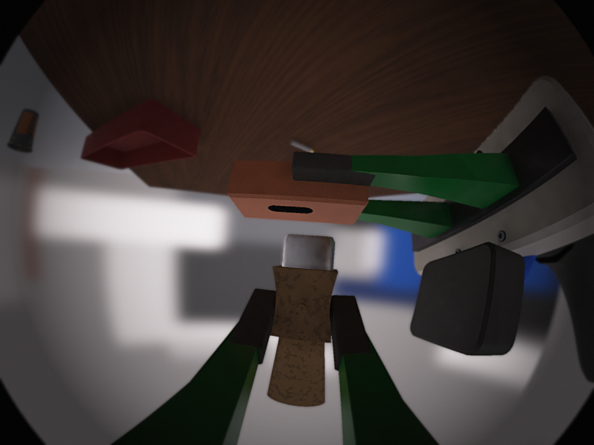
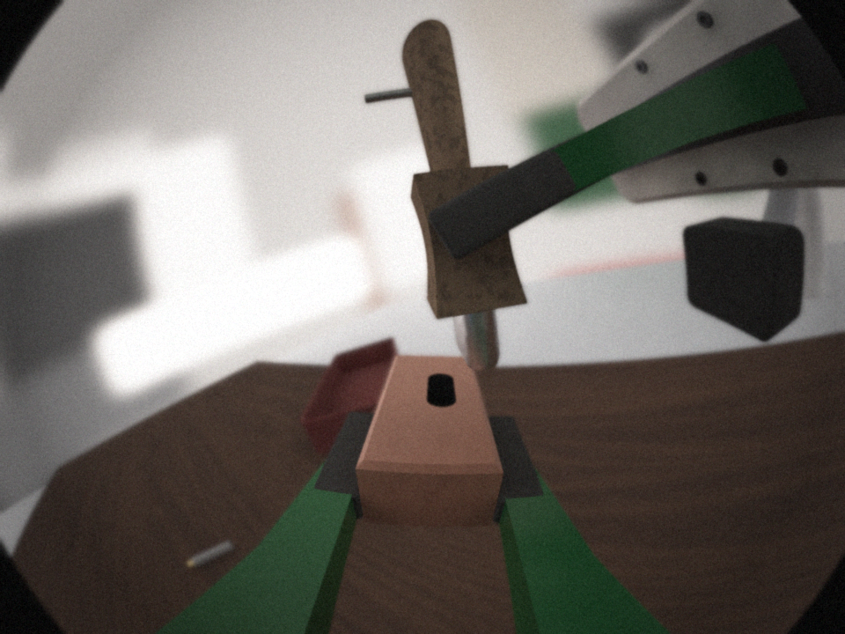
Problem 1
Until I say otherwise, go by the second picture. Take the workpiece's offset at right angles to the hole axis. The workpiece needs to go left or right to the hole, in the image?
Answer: Left
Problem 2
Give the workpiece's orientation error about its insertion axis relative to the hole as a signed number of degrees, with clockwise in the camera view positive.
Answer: -6°
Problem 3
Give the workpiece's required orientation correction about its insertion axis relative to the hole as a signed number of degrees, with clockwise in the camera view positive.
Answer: 6°
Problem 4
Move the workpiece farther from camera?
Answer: Yes
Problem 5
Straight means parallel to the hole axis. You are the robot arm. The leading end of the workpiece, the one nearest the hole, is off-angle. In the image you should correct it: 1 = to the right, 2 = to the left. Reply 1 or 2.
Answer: 2
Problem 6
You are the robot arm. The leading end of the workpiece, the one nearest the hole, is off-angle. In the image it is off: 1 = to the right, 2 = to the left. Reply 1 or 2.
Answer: 1
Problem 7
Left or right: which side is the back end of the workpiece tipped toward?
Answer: Left
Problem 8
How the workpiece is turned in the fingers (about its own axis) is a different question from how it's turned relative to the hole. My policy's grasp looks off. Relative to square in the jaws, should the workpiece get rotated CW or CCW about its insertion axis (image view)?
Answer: CW
